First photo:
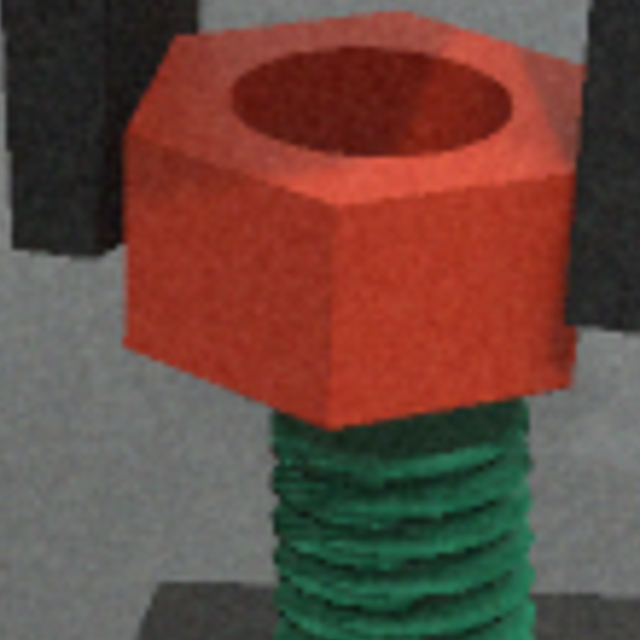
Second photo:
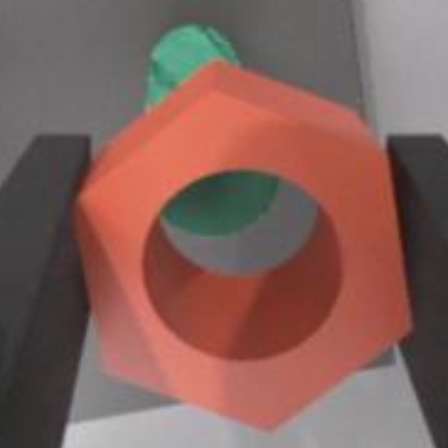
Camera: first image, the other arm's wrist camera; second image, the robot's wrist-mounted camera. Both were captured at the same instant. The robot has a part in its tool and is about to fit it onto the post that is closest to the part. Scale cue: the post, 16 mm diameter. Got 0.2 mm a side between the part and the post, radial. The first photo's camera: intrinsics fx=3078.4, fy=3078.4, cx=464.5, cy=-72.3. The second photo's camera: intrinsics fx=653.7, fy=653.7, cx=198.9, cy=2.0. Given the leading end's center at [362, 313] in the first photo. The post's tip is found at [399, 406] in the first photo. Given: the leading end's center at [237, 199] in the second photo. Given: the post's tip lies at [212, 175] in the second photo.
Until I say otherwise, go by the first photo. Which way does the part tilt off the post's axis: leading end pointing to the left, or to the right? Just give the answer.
left

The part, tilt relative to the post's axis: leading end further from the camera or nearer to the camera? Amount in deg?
further, 4 degrees

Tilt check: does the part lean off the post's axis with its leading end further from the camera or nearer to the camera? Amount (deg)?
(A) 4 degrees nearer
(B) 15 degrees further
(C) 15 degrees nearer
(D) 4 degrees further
D

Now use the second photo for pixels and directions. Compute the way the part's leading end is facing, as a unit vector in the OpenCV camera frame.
[0.03, -0.10, 0.99]

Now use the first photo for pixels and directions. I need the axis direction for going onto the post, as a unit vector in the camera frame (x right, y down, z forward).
[0.02, 0.96, 0.26]

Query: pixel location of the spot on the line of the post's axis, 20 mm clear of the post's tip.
[391, 85]

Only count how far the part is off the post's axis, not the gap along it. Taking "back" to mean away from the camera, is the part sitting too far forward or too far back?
too far back

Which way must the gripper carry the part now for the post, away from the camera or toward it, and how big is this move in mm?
Toward the camera, 0.7 mm.

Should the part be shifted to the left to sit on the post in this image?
No

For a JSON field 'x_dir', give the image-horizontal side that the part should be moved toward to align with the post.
right

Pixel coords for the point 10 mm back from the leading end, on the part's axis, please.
[369, 157]

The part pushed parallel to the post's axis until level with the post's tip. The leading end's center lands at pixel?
[365, 402]

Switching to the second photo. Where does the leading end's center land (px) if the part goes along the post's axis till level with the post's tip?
[231, 175]
